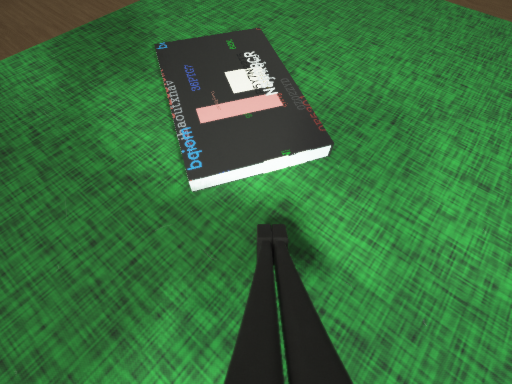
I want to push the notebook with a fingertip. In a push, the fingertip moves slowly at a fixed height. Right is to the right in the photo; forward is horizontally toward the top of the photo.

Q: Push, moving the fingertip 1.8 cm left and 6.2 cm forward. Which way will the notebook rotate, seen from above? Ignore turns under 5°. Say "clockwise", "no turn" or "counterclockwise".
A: no turn
